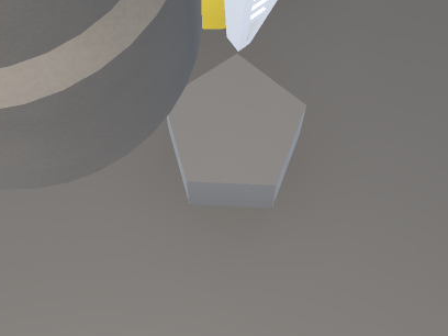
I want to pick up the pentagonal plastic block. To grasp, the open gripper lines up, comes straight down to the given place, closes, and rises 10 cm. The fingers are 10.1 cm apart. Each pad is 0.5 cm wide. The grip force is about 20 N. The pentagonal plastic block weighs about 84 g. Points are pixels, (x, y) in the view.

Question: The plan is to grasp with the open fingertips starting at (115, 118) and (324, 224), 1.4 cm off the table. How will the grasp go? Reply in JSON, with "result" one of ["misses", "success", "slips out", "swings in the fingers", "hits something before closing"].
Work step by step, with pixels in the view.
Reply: Way in: clear.
The fingers overlap it by 2.7 cm from their tips.
Width at the pads: 5.1 cm
Once gripped, the pads press on it about 20° from head-on.
Weight: about 84 g
Center of mass: (233, 138), 1.4 cm horizontally from the middle of where it's gripped
The pads can hold that.
Answer: {"result": "success"}
